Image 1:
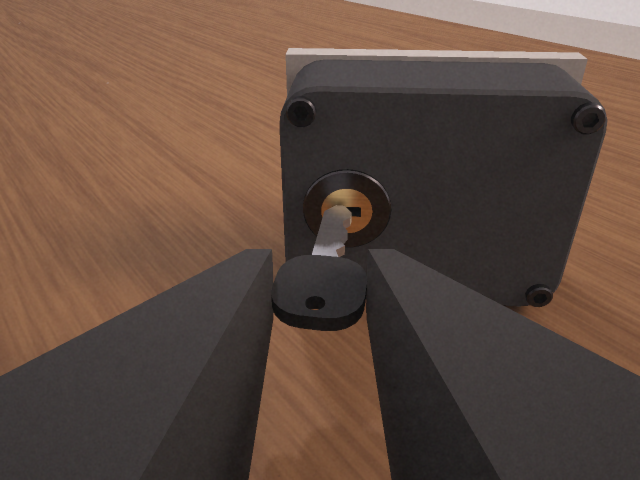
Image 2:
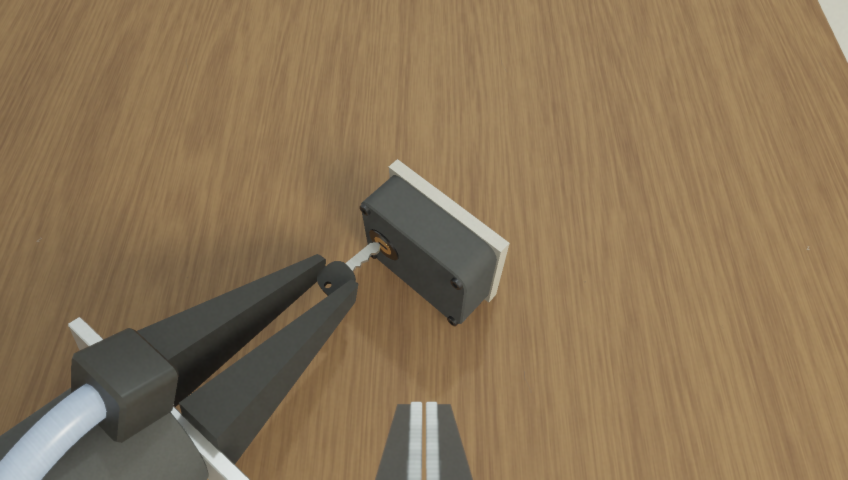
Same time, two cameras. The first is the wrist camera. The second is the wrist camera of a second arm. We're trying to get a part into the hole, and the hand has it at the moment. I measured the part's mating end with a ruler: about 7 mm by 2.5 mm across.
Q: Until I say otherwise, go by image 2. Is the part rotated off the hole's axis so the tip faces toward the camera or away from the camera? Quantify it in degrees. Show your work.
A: If it were straight, the part would be seen about 73° from end-on
It's seen about 78° from end-on
Its back end leans 78 - 73 = 5° away from the camera, so its tip points toward the camera
Answer: toward, 5°
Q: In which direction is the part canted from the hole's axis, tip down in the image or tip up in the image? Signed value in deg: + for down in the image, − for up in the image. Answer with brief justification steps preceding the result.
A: Tip at [378, 244]
30 mm back along its center line: [337, 278]
If it were straight, that would be at [340, 280]
The difference has a component of 3.2 px up in the image
At about 1.84 px/mm, that's 3.2 / 1.84 = 1.7 mm
Its back end leans asin(1.7 / 30) = 3° that way, so its tip points down in the image
Answer: 3
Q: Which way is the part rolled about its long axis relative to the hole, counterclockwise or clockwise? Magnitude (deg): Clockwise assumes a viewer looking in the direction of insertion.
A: 0°
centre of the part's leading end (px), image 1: [340, 209]
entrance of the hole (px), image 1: [346, 211]
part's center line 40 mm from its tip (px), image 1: [311, 323]
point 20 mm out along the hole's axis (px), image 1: [343, 255]
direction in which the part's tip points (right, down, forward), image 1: [0.17, -0.59, 0.79]
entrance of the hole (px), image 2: [382, 245]
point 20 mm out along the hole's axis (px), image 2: [357, 269]
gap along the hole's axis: 1.4 mm
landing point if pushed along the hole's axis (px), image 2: [380, 243]
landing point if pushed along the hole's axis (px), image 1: [340, 207]
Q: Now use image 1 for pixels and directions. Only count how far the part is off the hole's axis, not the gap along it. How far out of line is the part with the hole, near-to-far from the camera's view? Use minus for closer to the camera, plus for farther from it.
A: -1.2 mm
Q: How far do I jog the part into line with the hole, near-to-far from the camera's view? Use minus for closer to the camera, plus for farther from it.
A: +1.2 mm
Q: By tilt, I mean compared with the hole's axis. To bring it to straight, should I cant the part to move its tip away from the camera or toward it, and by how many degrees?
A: Tip away from the camera, 4°
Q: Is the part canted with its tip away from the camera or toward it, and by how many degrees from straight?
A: Tip toward the camera, 4°
